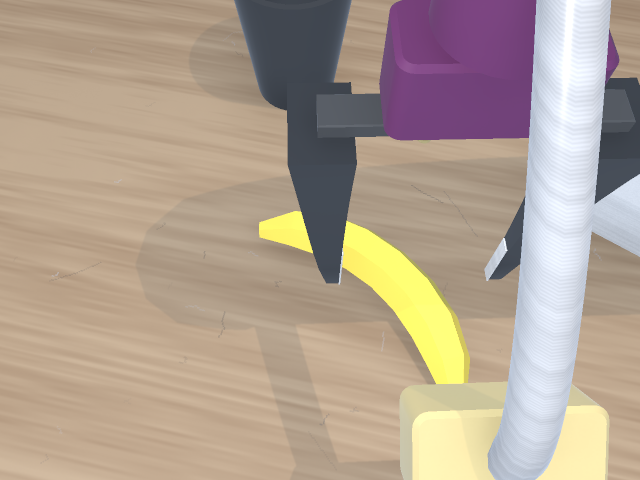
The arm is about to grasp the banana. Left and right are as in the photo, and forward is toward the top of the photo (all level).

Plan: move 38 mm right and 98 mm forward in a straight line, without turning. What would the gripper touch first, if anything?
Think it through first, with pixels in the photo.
Path of the gripper's tip: [412, 276] to [465, 121]
Height above the table: 13 mm to 13 mm
After 6 mm, a finger hits the banana at [343, 262].
Answer: The banana
